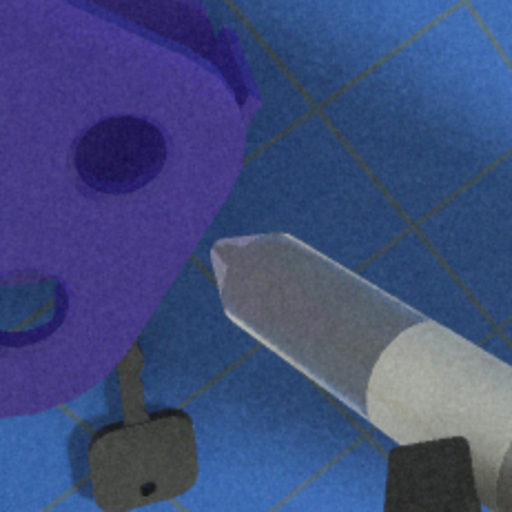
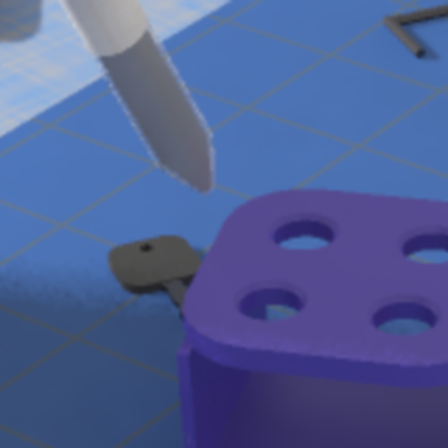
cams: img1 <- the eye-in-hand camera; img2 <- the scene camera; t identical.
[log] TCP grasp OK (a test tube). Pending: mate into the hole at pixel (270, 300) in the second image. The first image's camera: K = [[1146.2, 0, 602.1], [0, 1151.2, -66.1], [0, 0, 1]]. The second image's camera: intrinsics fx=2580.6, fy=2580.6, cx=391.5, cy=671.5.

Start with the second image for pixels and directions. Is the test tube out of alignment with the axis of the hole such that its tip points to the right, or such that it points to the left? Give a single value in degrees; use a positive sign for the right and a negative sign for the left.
21
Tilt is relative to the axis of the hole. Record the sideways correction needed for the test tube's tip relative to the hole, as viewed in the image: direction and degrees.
Left, 21°
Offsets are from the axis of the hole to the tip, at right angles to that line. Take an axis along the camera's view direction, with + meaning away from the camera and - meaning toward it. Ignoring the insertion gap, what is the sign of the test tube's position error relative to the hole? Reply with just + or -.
-
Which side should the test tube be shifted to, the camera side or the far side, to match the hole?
The far side, 1.3 mm.
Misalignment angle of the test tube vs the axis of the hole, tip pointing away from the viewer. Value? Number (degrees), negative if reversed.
11
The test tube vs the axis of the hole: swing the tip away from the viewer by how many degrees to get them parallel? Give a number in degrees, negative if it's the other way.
-11
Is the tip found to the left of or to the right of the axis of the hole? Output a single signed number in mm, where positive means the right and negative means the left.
-13.0
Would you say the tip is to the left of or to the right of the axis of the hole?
Left
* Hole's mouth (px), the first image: (121, 158)
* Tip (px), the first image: (220, 250)
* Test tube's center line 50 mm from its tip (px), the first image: (422, 383)
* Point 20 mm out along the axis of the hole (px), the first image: (127, 215)
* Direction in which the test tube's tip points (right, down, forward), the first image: [-0.74, -0.16, 0.66]
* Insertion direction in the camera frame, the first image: [-0.41, -0.28, 0.87]
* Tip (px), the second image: (207, 189)
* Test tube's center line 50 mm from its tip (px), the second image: (112, 24)
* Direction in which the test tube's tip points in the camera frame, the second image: [0.35, 0.56, 0.75]
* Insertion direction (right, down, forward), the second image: [0.02, 0.77, 0.64]
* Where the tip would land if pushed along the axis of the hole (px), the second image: (215, 306)
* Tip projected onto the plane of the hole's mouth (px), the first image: (199, 160)
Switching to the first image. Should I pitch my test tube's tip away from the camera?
No.
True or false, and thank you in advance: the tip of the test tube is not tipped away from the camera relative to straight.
False
